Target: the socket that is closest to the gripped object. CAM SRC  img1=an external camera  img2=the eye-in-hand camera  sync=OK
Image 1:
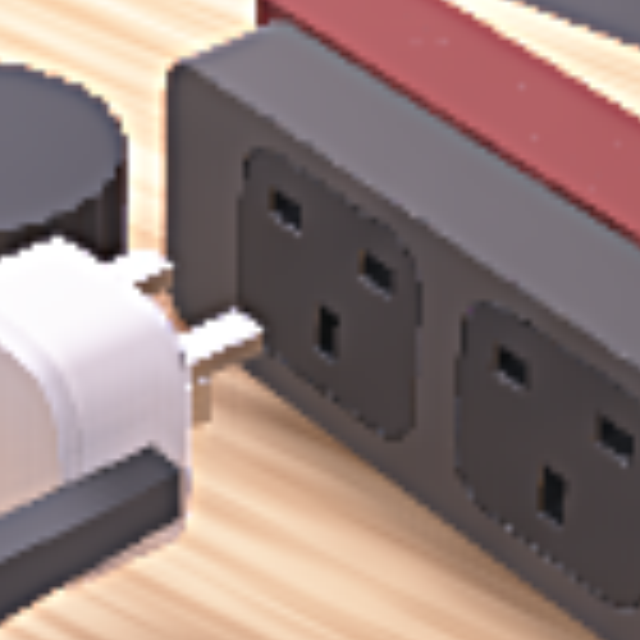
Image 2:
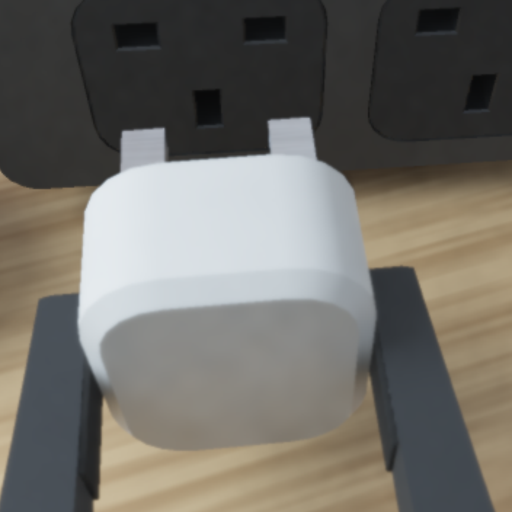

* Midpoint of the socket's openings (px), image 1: (327, 293)
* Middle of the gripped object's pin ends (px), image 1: (206, 351)
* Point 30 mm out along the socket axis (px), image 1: (174, 362)
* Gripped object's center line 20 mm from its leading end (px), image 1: (100, 398)
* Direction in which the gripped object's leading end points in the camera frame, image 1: [0.81, -0.41, 0.42]
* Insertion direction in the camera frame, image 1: [0.81, -0.41, 0.42]
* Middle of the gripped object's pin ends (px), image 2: (222, 175)
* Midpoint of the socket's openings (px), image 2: (205, 77)
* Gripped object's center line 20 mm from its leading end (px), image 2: (228, 273)
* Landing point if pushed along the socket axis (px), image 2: (215, 71)
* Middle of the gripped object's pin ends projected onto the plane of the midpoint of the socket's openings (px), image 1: (335, 292)
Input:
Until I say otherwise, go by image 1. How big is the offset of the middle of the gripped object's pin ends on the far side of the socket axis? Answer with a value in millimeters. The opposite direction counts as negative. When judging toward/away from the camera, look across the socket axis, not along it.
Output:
-2.2
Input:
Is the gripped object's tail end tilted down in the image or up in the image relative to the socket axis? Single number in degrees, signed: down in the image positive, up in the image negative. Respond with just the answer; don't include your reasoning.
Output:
0
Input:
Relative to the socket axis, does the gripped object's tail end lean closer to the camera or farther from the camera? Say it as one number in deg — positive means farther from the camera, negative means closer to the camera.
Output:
0
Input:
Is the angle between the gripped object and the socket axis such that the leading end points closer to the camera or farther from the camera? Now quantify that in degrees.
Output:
0 deg
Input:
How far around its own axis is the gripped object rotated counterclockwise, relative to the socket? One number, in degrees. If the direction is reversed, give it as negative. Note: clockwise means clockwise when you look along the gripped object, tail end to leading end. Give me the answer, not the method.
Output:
1
